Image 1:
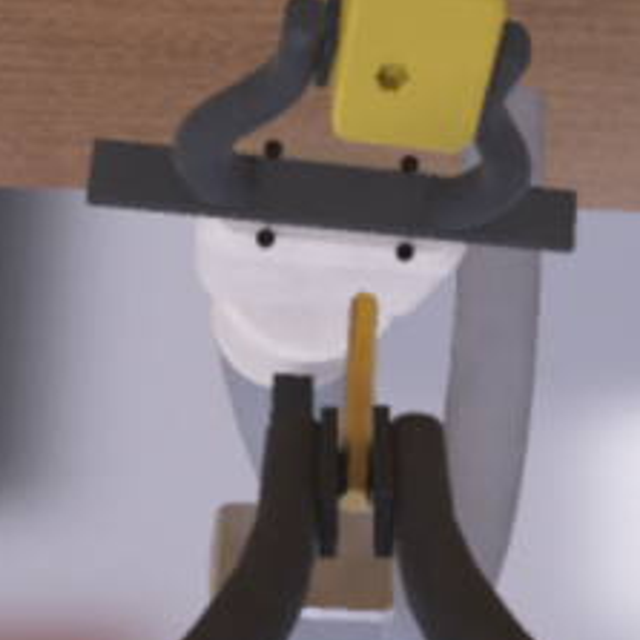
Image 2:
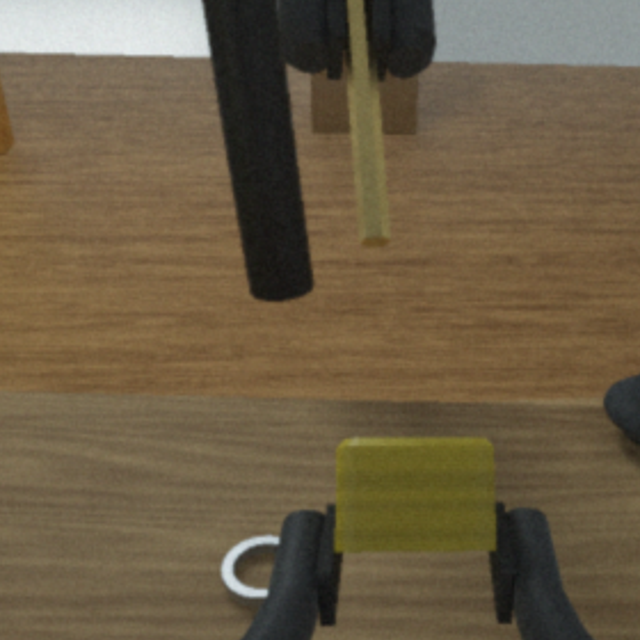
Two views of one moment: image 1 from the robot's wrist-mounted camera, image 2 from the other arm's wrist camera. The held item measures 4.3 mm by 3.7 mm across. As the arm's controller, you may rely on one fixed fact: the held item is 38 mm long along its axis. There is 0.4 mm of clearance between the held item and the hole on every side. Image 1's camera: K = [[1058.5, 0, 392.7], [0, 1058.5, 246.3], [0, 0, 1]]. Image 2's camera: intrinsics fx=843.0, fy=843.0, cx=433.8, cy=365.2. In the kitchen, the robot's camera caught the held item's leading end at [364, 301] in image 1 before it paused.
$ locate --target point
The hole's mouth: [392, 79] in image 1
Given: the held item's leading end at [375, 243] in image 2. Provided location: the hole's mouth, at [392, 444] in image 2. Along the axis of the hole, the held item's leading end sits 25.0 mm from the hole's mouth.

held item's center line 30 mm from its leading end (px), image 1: [356, 454]
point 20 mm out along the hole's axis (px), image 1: [401, 149]
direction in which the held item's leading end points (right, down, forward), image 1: [0.01, -0.59, 0.81]
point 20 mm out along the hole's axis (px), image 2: [392, 320]
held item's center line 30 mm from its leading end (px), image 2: [359, 41]
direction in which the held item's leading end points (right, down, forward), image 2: [0.09, 0.98, -0.19]
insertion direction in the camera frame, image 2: [0.01, 0.98, -0.18]
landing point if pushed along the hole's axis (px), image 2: [374, 429]
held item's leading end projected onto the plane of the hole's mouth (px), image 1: [358, 202]
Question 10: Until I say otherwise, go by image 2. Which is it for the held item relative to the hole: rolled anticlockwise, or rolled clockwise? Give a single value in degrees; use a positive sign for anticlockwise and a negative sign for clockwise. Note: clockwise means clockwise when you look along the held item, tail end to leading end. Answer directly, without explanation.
-2
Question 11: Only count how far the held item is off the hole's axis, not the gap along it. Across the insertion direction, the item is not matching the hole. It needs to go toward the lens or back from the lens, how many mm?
Back from the lens, 23.4 mm.
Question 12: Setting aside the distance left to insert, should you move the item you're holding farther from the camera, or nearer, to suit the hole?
Farther
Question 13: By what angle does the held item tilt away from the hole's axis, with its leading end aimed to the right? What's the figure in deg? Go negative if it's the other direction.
4
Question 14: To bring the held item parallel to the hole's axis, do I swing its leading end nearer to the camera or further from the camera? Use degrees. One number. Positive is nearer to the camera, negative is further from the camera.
-1
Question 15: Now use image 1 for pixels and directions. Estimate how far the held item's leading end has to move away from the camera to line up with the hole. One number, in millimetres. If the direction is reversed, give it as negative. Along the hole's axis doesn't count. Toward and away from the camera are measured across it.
-22.4
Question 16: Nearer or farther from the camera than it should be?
farther
